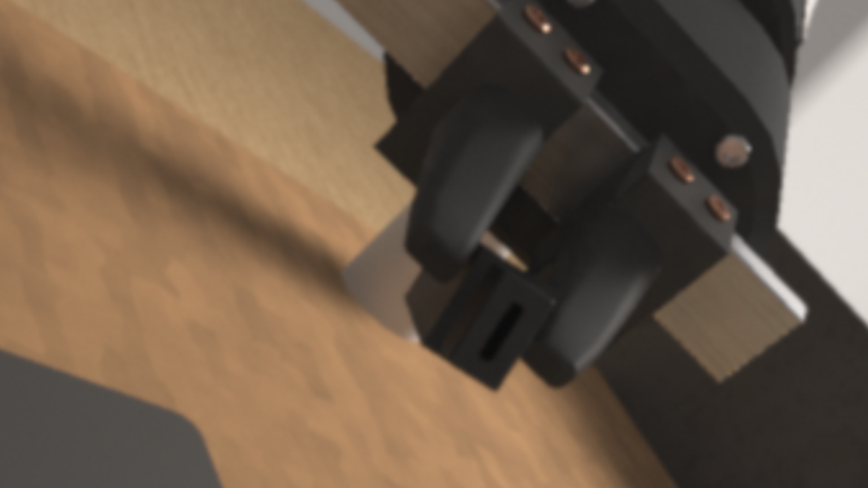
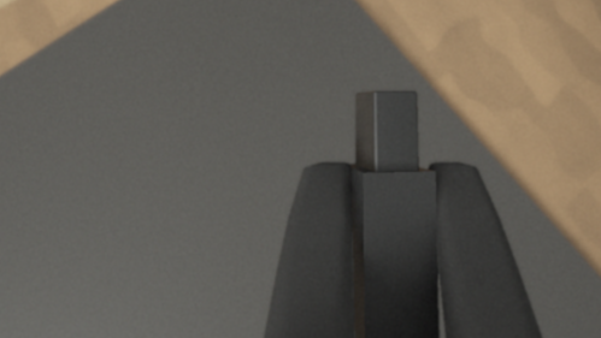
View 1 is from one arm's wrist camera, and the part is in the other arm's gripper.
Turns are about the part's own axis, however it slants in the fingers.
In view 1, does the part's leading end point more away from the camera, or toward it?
Toward
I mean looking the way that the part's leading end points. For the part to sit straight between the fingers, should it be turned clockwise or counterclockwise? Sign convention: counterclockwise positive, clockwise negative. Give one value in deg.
11
